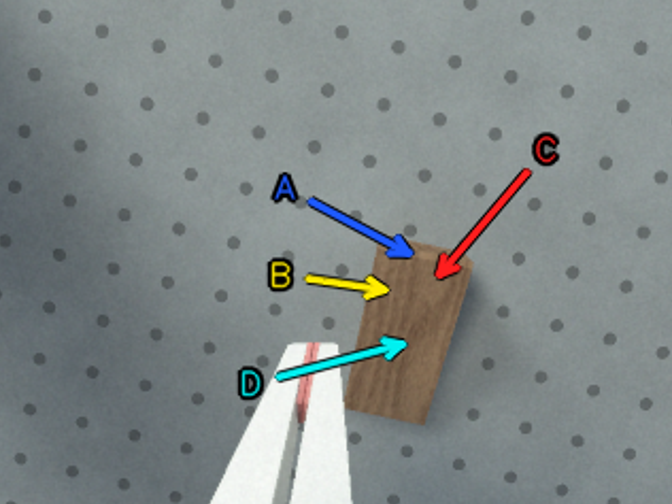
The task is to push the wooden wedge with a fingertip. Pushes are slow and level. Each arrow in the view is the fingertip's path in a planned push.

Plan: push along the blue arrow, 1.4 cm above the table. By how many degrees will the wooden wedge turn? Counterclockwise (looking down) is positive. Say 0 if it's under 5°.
-23
